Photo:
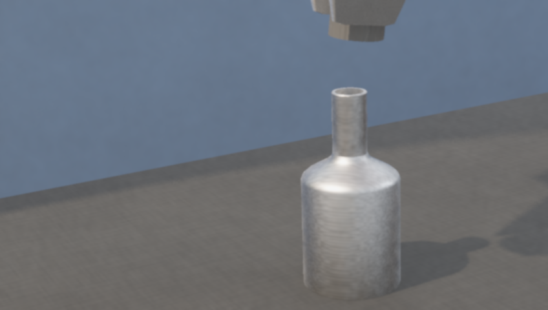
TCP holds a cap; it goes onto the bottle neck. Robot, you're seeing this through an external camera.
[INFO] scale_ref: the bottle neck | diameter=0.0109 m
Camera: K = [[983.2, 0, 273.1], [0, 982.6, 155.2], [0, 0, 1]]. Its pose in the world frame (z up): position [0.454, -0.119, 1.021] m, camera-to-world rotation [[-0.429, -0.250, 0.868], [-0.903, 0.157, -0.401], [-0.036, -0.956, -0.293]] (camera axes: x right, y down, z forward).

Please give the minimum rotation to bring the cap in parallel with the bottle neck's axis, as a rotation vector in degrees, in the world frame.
[-6, 2, 0]
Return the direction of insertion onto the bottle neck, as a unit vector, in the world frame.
[0.00, 0.00, -1.00]
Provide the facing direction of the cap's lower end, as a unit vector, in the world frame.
[0.04, 0.10, -0.99]
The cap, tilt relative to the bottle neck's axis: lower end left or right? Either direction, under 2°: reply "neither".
left
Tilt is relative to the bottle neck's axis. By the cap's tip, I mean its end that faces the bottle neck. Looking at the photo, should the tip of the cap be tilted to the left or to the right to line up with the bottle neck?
To the right.
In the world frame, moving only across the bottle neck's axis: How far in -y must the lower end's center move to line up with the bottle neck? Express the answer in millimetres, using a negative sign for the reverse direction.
4.0
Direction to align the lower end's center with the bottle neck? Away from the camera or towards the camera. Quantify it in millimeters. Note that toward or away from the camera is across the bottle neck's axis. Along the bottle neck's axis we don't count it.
11.9 mm away
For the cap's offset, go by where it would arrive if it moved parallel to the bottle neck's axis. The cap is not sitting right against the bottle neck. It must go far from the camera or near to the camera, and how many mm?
Far from the camera, by 11.9 mm.
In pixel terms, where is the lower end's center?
(356, 36)
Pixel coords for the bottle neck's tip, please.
(349, 91)
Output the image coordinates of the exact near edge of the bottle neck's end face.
(349, 95)
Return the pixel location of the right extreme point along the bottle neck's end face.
(367, 91)
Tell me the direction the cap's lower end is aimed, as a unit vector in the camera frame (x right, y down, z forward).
[-0.07, 0.96, 0.28]
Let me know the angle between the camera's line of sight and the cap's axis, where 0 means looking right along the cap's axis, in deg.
80.7
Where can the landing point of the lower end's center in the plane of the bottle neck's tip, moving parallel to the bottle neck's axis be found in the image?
(356, 100)
